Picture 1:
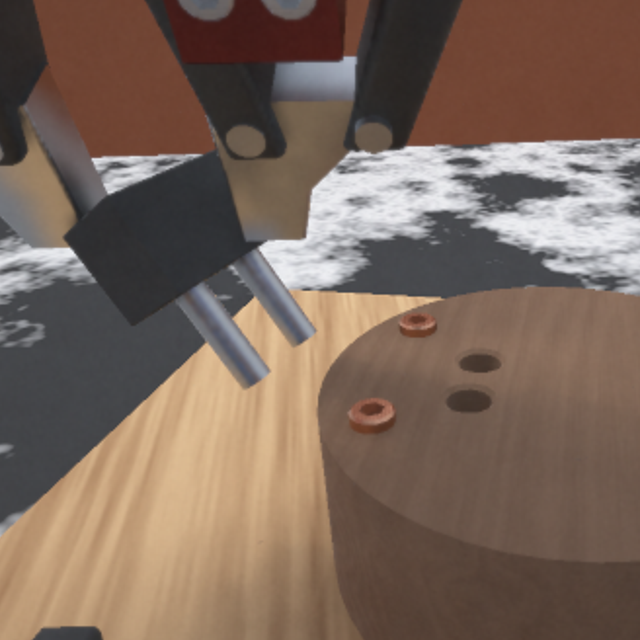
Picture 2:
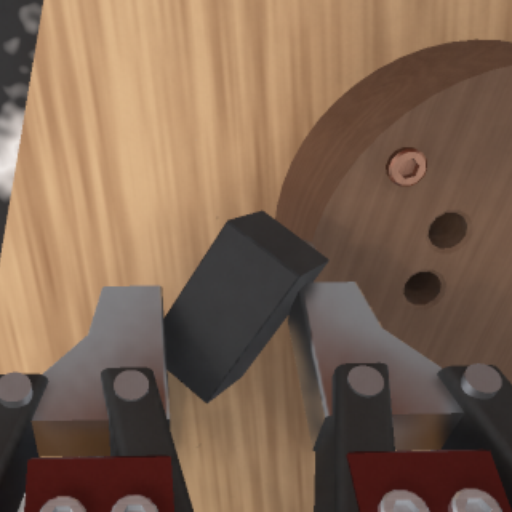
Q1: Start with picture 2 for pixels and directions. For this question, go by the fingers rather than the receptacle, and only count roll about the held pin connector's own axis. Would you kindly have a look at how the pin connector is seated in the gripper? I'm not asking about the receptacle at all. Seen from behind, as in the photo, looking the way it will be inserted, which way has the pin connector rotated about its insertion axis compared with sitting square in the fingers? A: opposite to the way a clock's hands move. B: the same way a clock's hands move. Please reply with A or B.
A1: B
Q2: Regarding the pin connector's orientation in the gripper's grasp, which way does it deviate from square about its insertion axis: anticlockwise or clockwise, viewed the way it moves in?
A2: Clockwise
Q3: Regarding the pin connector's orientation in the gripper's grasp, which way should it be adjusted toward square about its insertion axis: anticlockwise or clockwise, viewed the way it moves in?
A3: Anticlockwise
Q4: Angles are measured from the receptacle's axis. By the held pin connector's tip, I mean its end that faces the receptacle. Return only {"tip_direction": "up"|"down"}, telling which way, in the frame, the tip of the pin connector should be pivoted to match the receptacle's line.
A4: {"tip_direction": "up"}
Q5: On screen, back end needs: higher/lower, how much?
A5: Lower, 10°
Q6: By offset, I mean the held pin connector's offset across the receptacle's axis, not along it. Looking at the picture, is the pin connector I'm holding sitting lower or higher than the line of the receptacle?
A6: lower
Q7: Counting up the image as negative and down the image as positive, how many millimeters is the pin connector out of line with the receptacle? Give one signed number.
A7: +1.0 mm
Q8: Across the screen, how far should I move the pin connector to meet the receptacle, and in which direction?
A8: 29.6 mm to the right
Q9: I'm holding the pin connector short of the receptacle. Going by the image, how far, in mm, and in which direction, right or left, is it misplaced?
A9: 29.6 mm, left
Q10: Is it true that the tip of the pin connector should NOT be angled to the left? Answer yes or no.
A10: no
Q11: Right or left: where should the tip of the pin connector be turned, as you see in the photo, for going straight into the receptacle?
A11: left
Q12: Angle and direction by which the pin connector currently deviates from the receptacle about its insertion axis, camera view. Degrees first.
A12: 16° clockwise
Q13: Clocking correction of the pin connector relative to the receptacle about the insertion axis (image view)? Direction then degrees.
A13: CCW 16 deg
